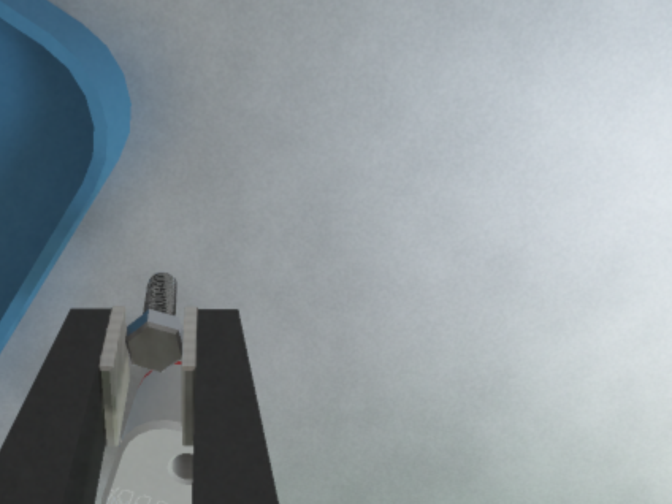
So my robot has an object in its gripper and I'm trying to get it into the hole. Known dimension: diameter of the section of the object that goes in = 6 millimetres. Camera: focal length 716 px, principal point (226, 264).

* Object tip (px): (162, 284)
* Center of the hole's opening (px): (187, 468)
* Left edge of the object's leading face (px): (148, 281)
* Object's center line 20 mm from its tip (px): (155, 342)
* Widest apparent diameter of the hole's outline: 32 px
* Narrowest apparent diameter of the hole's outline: 26 px
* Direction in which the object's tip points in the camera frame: [-0.02, -0.47, 0.88]
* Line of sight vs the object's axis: 30 degrees
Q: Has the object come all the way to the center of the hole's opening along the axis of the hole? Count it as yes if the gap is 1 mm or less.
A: Yes
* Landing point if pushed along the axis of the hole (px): (163, 283)
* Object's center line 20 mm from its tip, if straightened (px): (145, 332)
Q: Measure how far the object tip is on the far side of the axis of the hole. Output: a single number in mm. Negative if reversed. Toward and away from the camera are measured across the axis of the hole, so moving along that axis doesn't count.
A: -42.6
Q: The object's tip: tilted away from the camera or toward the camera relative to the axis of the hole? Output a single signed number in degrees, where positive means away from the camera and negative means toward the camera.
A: -4
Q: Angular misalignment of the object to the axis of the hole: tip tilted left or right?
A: Left
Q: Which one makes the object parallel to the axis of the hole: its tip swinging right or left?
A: Right
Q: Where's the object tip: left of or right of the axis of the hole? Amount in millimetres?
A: Left, 14.1 mm
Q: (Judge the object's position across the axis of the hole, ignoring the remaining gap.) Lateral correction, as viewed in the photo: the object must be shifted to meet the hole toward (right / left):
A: Right
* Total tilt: 7 degrees
